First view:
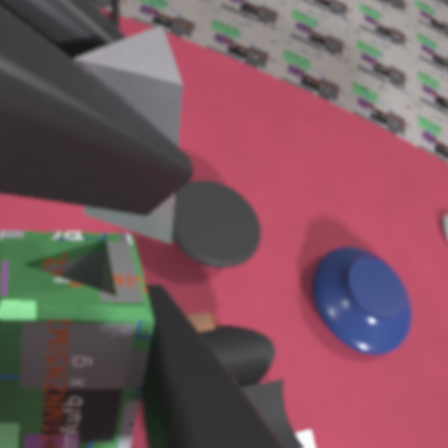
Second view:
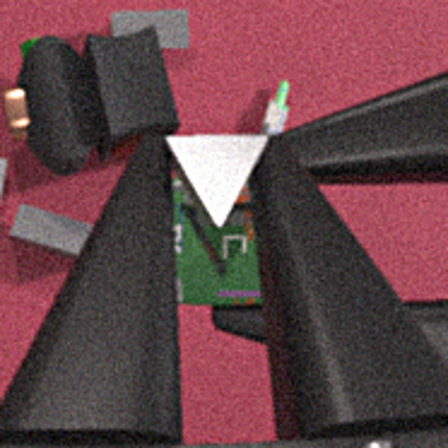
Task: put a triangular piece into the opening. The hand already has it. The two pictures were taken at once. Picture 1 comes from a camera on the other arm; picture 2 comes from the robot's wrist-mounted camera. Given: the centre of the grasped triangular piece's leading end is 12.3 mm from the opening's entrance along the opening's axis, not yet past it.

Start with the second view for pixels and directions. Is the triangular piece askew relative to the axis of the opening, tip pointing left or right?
Left
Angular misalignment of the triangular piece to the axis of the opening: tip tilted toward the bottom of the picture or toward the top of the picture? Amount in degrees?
Up, 7°
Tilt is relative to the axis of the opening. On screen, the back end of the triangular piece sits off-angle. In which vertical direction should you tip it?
Up
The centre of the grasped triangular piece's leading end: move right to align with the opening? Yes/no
Yes
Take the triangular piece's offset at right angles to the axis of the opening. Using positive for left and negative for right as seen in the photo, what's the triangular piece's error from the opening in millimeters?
+1.7 mm
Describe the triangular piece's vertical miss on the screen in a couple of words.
Too far up
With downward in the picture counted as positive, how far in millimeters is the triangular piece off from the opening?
-10.6 mm
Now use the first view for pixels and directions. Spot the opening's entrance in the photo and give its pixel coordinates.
(81, 265)
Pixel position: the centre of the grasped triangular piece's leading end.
(137, 211)
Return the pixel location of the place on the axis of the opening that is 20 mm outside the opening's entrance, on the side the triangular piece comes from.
(88, 179)
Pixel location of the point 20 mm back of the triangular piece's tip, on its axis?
(139, 134)
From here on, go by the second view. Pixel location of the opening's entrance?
(221, 228)
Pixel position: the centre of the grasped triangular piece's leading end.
(204, 176)
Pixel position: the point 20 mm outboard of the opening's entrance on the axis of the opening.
(205, 218)
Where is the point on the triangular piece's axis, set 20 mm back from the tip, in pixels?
(210, 171)
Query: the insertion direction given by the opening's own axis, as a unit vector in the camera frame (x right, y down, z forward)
[0.26, 0.17, 0.95]
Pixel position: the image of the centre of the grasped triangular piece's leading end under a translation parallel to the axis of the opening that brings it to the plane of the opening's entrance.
(214, 185)
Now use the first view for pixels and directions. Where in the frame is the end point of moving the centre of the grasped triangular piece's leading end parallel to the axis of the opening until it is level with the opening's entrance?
(130, 261)
